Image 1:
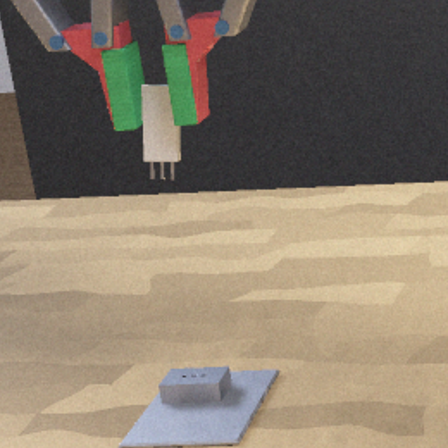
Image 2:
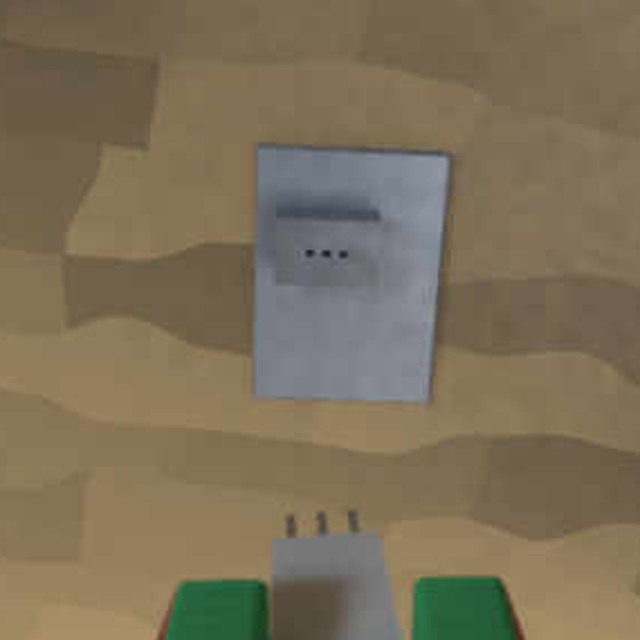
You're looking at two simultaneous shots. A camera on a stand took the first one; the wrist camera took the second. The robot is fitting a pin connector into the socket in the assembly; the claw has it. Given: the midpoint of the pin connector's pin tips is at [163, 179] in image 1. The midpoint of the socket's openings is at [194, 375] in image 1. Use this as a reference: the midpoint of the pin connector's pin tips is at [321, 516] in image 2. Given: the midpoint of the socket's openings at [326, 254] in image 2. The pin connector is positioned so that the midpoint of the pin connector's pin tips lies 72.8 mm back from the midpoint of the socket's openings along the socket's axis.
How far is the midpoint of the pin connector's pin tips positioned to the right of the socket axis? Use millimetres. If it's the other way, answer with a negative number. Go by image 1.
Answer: 0.6

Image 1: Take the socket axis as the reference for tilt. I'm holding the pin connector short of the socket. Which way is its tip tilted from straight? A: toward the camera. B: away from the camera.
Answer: A

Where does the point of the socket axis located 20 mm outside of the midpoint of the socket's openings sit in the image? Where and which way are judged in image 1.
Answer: [185, 323]

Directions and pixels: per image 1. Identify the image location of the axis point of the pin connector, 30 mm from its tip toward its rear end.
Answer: [160, 90]

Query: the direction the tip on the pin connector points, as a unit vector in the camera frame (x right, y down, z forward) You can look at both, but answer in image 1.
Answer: [0.00, 0.98, 0.21]

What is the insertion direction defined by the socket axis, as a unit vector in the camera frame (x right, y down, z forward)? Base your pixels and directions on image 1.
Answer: [0.10, 0.94, 0.34]

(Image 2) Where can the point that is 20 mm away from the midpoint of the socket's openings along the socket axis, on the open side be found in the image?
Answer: [324, 299]

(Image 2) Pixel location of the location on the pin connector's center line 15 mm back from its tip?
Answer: [331, 613]

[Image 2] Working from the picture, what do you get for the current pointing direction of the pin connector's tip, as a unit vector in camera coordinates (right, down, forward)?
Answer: [-0.12, -0.12, 0.99]

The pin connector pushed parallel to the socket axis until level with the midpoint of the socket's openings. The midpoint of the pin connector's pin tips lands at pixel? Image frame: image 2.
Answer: [330, 254]

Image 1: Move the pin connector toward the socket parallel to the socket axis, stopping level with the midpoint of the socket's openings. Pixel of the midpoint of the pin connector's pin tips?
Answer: [195, 375]
